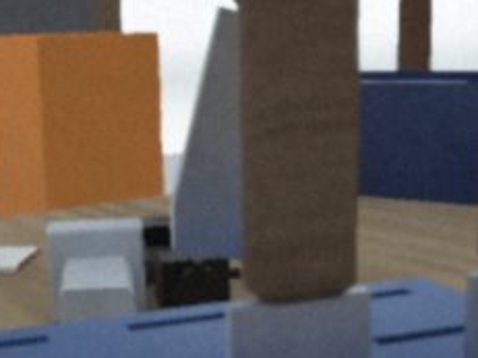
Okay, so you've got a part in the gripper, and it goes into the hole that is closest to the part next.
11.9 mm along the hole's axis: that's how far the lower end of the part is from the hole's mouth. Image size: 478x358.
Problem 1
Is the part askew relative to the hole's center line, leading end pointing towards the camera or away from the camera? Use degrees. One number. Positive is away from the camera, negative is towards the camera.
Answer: -4

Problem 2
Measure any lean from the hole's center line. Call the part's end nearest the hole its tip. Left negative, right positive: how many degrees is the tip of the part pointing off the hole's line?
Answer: -15°

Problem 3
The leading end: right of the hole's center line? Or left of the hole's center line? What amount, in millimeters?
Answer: Right, 5.2 mm

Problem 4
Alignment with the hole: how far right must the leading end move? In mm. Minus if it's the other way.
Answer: -5.2
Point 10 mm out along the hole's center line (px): (183, 268)
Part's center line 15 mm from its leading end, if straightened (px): (209, 175)
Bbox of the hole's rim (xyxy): [125, 310, 243, 330]
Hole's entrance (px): (185, 320)
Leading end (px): (211, 255)
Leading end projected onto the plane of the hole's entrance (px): (212, 317)
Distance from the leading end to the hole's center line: 5.4 mm
